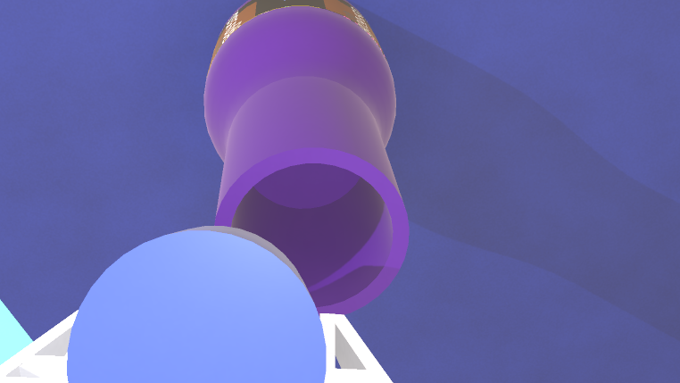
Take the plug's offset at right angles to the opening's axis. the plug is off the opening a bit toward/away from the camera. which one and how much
away, 6.8 mm
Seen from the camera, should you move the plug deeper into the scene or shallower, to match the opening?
Shallower
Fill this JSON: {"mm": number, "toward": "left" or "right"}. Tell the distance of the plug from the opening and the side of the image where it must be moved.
{"mm": 15.7, "toward": "right"}
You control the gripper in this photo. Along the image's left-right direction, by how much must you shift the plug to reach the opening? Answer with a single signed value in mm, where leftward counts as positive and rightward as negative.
-15.7 mm
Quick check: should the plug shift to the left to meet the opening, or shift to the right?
It should shift to the right.
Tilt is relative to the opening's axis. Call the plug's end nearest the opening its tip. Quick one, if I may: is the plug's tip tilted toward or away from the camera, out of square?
Away
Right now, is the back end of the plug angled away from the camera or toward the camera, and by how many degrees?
Toward the camera, 24 degrees
